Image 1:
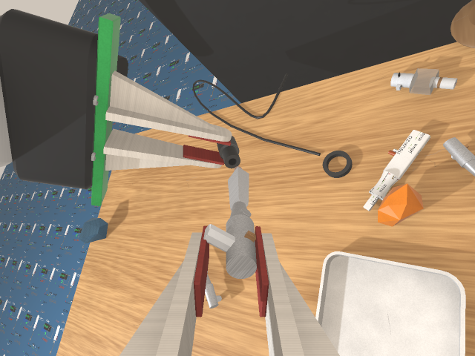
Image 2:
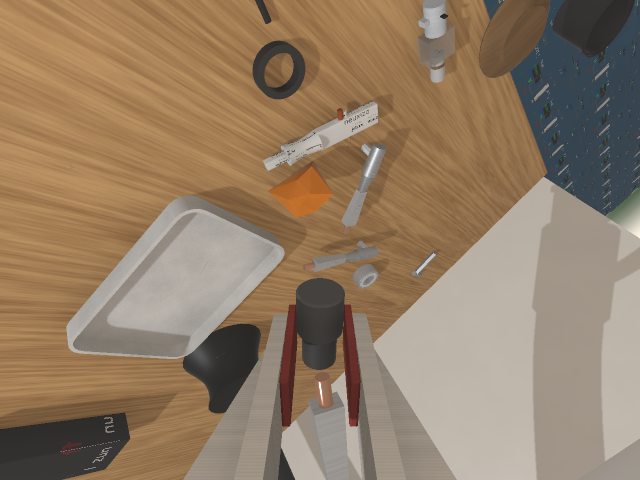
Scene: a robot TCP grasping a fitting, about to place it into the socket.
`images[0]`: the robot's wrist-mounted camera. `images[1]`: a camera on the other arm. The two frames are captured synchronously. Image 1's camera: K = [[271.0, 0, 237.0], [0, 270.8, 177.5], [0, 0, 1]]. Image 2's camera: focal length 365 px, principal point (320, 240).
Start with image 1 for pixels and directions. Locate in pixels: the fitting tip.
(238, 169)
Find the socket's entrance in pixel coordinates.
(232, 161)
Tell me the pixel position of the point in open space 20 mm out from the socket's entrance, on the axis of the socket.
(239, 181)
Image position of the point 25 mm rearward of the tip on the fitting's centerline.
(238, 189)
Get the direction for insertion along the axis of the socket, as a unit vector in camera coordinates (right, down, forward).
[-0.19, -0.60, 0.78]
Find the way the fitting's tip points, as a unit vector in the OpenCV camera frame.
[-0.01, -0.43, 0.90]
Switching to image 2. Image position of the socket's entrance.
(319, 356)
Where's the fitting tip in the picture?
(322, 376)
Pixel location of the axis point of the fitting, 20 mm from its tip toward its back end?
(329, 429)
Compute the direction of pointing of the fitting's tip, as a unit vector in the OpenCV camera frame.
[-0.13, -0.96, -0.25]
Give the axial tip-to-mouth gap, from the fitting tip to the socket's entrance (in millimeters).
10
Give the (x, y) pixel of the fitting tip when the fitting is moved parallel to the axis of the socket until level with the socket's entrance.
(322, 353)
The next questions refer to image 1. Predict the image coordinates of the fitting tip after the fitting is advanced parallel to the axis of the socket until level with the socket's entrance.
(234, 160)
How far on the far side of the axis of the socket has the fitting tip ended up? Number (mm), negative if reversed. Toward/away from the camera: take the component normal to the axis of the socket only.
0
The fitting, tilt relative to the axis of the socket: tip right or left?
Right
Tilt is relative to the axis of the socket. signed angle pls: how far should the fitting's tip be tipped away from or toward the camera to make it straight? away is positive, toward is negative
-15°
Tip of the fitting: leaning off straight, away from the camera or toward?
Away
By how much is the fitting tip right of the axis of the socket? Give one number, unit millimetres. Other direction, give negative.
2
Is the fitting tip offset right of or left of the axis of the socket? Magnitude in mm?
2 mm right
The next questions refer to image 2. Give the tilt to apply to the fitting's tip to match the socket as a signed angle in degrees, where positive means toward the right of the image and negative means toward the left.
+9°
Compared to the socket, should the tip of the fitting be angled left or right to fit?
Right.
